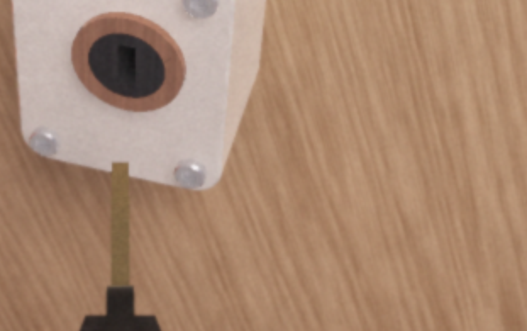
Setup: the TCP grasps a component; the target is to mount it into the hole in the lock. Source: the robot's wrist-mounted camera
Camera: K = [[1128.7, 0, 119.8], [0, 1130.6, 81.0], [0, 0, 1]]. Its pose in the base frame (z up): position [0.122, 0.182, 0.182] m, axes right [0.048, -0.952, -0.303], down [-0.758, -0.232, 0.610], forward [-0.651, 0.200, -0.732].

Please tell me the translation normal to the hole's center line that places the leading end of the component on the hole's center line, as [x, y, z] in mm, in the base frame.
[-1.3, 6.9, 0.0]
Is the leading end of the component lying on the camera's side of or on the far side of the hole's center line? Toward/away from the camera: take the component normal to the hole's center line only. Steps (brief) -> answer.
Tip at (120, 167), hole at (126, 66)
Gap along the axis ≈ 25.5 mm
Pushed straight in, it lands at (164, 69)
Its miss has a component of 13.3 px towards the camera
Scale that way ≈ 4.29 px/mm
Offset = 13.3 / 4.29 = 3.1 mm
Answer: camera's side
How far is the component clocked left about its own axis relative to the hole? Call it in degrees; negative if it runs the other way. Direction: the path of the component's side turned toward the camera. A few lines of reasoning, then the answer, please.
Across its tip, its midline runs from (111, 167) to (128, 167)
Matched to the hole, that would run from (111, 167) to (128, 167)
So it's rolled about 0°
Answer: 0
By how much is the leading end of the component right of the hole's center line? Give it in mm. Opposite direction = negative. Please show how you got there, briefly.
Tip at (120, 167), hole at (126, 66)
Gap along the axis ≈ 25.5 mm
Pushed straight in, it lands at (164, 69)
Its miss has a component of 36.1 px right
Scale that way ≈ 5.74 px/mm
Offset = 36.1 / 5.74 = 6.3 mm
Answer: 6.3
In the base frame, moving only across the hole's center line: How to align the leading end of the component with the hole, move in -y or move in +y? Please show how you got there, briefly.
Move right ≈ -6.3 mm, along [-0.27, -0.96, 0.00]
Move away from the camera ≈ 3.1 mm, along [-0.96, 0.27, 0.00]
y: -6.3 × -0.96 + 3.1 × 0.27 = 6.9 mm
Answer: +y
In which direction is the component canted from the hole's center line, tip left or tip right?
left
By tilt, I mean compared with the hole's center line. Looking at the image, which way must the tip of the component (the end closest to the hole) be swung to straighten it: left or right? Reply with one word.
right
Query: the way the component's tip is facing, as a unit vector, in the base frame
[-0.01, 0.30, -0.95]
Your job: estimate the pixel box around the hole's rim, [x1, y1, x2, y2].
[117, 44, 135, 87]
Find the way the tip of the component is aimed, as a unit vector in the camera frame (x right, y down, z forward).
[0.00, -0.65, 0.76]
